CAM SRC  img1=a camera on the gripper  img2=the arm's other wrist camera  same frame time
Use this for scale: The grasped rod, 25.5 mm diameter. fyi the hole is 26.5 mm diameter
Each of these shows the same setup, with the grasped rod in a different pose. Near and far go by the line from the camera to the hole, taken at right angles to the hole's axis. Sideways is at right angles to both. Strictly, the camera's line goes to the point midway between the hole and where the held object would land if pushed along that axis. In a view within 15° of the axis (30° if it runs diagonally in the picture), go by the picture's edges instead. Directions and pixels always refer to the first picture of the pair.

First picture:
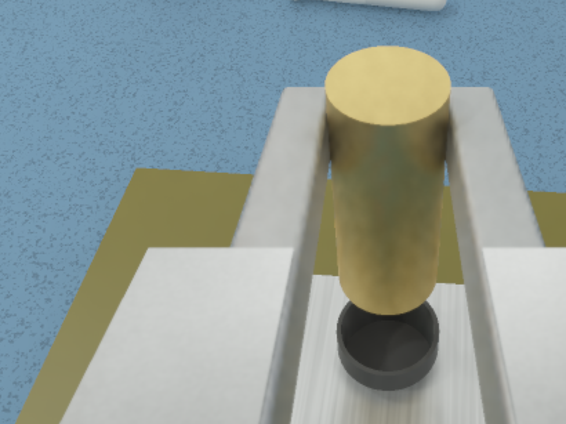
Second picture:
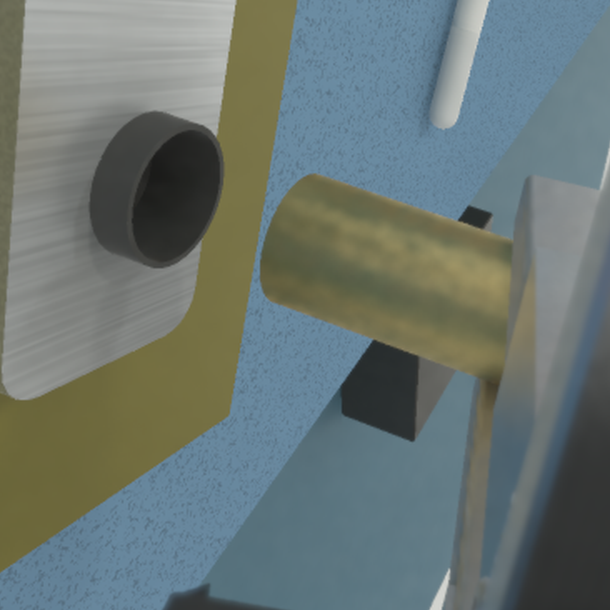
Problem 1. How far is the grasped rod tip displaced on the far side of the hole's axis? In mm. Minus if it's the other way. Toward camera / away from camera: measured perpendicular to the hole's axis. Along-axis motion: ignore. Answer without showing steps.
0.0

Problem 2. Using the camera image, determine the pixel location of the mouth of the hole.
(387, 328)

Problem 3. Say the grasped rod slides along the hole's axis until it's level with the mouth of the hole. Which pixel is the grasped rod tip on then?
(387, 328)

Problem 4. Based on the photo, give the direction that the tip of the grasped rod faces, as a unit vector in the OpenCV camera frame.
[0.00, 0.75, 0.66]

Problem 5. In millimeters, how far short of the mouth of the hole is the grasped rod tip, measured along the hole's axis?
25.7 mm

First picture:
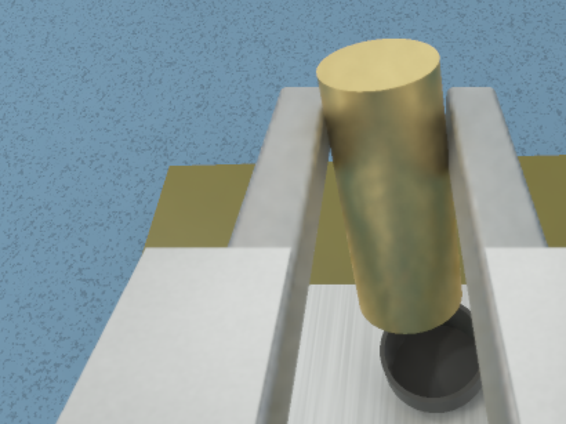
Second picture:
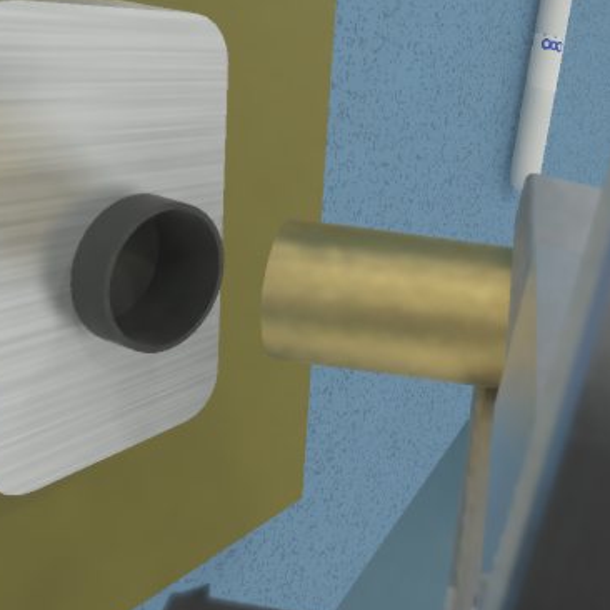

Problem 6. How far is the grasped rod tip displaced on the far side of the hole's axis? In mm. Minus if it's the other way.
4.1

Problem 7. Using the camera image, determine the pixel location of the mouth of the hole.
(433, 347)

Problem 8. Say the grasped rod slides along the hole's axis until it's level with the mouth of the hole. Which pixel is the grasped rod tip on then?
(420, 335)

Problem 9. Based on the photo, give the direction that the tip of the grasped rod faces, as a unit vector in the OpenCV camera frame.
[0.12, 0.87, 0.47]

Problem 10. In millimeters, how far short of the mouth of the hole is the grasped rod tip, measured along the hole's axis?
24.3 mm

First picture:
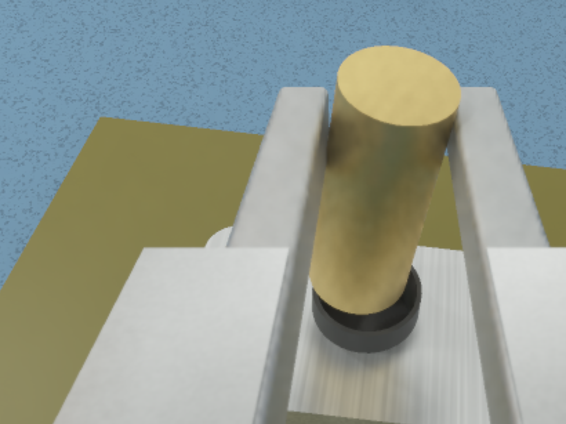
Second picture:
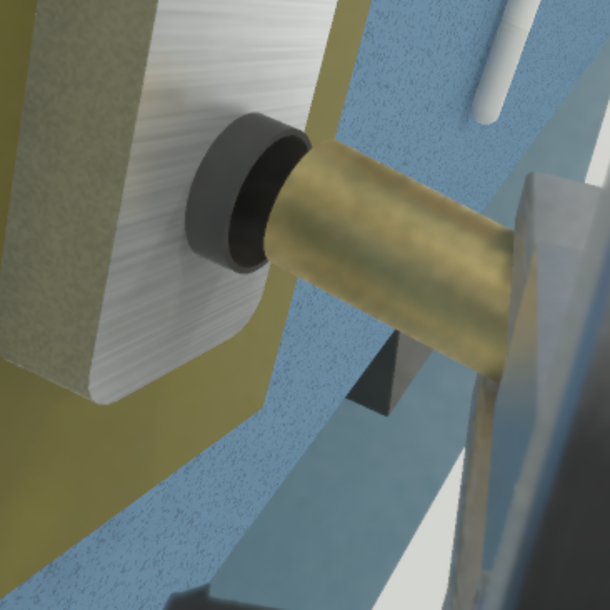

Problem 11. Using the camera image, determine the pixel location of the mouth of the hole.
(367, 287)

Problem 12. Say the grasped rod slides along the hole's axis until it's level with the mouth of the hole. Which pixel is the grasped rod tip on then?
(356, 286)

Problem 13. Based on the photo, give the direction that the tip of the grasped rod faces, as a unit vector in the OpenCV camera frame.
[-0.16, 0.75, 0.65]

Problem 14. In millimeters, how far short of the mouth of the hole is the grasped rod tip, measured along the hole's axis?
6.6 mm

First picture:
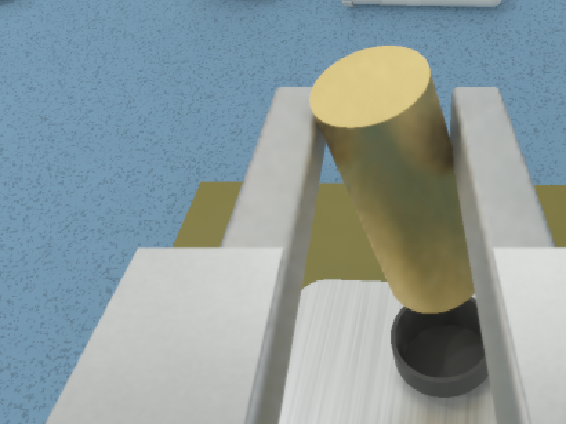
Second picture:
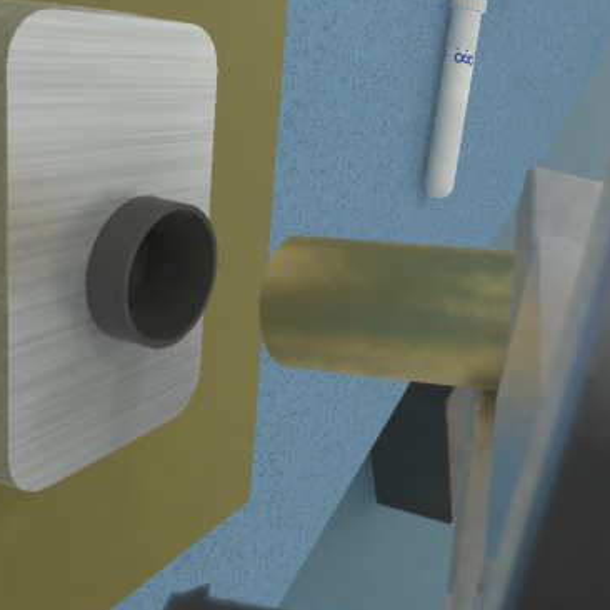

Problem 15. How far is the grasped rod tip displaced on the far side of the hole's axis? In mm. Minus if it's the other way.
2.6

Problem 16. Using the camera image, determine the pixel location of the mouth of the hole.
(442, 333)

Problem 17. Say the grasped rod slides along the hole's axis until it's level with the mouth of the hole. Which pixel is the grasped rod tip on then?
(443, 325)

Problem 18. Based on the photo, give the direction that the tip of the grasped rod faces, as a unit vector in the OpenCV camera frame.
[0.26, 0.73, 0.63]

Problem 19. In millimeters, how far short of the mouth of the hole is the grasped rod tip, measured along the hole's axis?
25.0 mm

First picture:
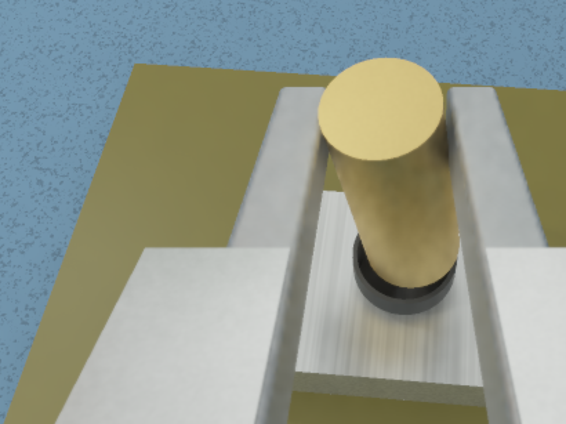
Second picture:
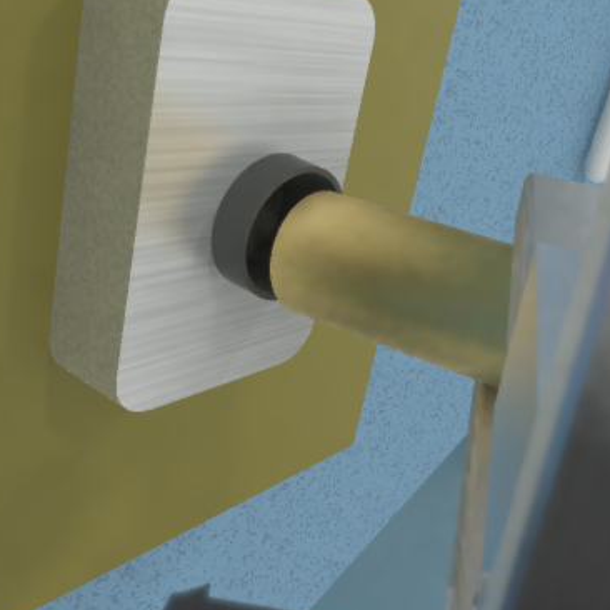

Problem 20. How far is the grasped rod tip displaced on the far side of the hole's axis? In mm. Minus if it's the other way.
0.7

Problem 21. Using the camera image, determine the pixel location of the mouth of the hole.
(404, 253)

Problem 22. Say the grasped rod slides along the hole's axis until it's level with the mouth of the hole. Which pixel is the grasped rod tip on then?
(412, 251)

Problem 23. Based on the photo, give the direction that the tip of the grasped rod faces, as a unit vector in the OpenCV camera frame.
[0.13, 0.58, 0.81]

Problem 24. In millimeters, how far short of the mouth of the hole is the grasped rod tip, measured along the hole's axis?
5.4 mm

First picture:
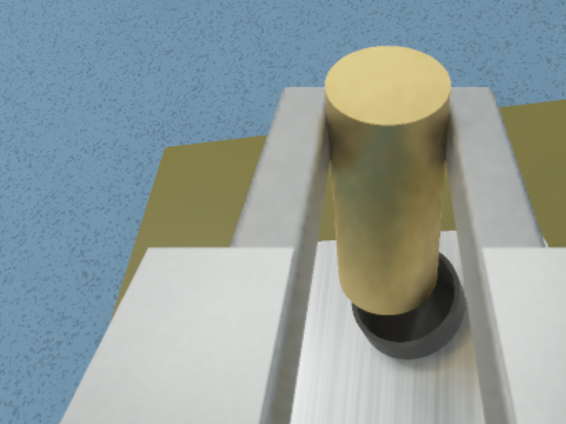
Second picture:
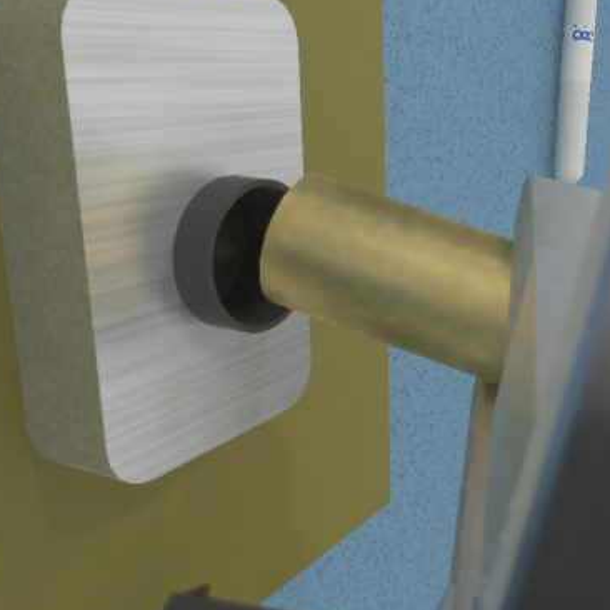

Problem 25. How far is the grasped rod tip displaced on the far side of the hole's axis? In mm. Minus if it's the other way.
4.7

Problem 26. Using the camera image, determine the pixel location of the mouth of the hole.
(404, 293)

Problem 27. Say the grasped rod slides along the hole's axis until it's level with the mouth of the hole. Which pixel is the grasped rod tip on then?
(392, 281)

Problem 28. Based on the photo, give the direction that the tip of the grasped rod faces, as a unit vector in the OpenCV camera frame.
[0.00, 0.75, 0.66]

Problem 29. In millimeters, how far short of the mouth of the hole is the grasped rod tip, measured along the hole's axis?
5.2 mm
